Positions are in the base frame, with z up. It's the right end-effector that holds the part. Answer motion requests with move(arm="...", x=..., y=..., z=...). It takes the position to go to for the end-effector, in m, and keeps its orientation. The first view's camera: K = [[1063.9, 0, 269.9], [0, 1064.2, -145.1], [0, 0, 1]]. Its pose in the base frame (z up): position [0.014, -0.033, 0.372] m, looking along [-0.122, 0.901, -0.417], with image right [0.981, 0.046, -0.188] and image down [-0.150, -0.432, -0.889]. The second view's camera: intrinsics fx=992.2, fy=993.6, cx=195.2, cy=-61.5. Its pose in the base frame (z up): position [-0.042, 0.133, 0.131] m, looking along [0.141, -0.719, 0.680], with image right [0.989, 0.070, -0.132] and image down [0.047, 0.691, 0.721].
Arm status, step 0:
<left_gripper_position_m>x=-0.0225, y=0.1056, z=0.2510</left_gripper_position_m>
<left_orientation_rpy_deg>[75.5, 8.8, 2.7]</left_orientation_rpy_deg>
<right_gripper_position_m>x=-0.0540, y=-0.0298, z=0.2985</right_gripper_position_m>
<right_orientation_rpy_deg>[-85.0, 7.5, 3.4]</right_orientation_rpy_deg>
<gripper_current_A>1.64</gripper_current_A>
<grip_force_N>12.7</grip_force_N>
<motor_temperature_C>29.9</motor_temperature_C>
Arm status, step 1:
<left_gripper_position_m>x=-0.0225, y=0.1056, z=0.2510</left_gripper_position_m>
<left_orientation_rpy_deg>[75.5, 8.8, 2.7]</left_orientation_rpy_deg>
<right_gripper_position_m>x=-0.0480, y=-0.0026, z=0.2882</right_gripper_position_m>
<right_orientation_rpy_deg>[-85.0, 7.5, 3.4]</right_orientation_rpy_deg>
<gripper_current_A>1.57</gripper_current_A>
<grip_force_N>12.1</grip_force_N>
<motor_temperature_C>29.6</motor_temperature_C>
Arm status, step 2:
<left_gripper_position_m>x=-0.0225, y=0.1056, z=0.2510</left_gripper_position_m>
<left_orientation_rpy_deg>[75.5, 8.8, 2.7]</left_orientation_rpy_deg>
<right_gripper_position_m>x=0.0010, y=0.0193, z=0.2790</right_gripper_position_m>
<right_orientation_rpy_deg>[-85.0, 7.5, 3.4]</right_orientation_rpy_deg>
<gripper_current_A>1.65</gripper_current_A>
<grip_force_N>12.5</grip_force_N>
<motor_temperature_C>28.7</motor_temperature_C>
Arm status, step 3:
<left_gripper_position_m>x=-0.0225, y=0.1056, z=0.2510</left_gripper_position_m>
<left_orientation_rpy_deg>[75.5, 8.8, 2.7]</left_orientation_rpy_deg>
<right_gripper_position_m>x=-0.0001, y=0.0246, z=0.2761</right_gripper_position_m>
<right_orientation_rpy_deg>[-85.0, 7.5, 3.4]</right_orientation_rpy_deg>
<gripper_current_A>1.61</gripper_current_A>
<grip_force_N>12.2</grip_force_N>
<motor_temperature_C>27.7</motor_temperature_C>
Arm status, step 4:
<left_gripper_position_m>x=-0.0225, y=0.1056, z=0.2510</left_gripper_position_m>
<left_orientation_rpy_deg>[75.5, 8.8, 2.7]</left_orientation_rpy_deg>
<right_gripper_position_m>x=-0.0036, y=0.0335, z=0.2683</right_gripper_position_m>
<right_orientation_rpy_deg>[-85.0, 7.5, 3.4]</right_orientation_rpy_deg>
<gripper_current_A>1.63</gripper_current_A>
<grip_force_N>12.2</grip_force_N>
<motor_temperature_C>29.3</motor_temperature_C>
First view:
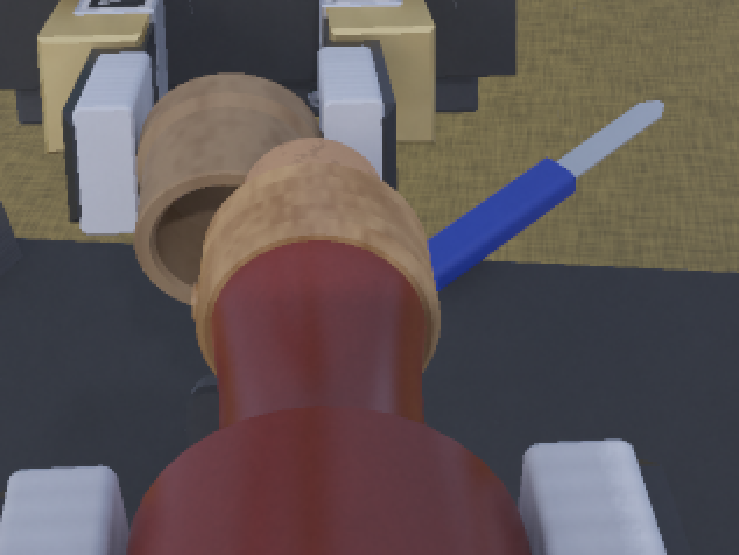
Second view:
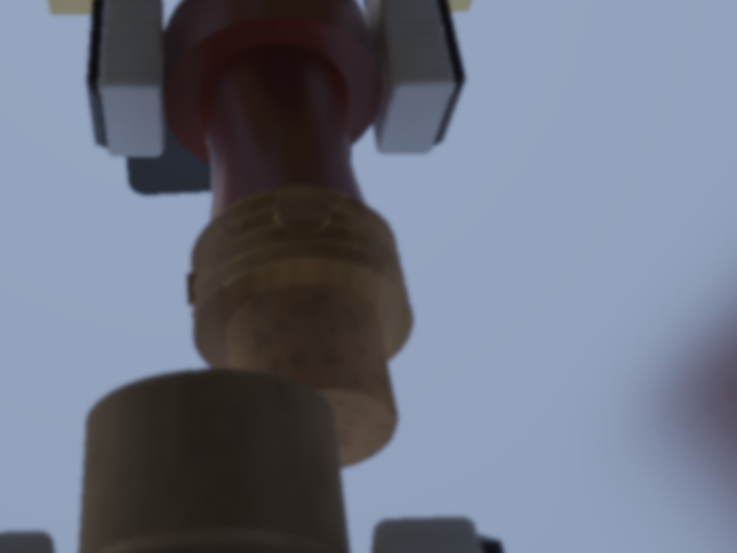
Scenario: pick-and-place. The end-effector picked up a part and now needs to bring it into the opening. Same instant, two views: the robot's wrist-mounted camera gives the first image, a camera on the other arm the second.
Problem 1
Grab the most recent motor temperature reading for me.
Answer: 29.3 C
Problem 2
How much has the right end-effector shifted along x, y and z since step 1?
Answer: x=0.0444, y=0.0361, z=-0.0199
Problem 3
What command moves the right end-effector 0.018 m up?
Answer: move(arm="right", x=-0.0036, y=0.0335, z=0.2863)
